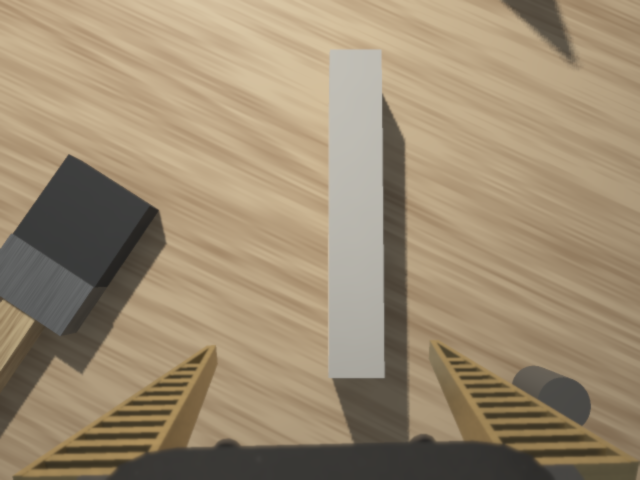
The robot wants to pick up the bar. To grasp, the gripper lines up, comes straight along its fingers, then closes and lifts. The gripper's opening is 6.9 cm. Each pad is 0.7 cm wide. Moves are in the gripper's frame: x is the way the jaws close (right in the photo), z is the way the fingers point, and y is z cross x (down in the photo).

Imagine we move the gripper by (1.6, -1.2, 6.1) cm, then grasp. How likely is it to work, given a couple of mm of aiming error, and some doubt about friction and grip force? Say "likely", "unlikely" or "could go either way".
likely
